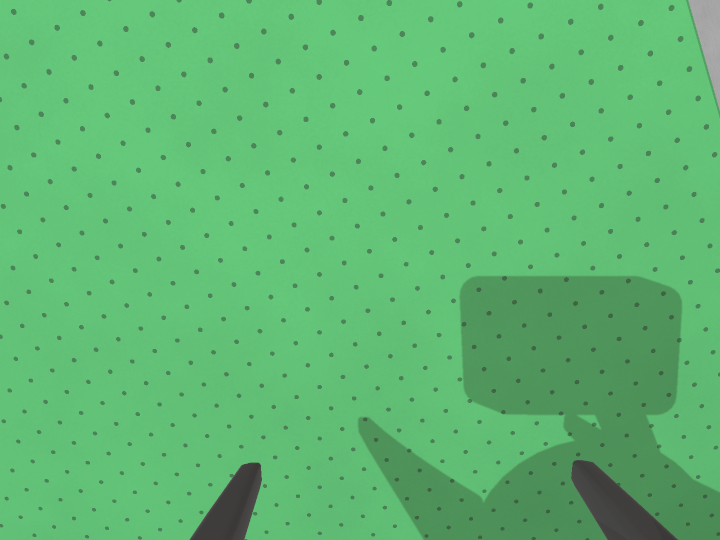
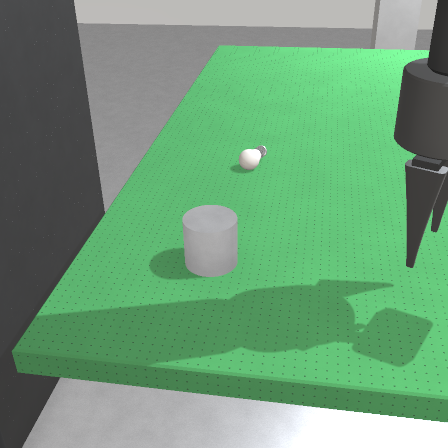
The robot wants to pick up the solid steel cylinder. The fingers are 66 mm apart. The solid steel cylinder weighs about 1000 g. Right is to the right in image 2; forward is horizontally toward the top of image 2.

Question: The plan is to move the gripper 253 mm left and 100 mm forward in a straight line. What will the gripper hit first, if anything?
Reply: Nothing
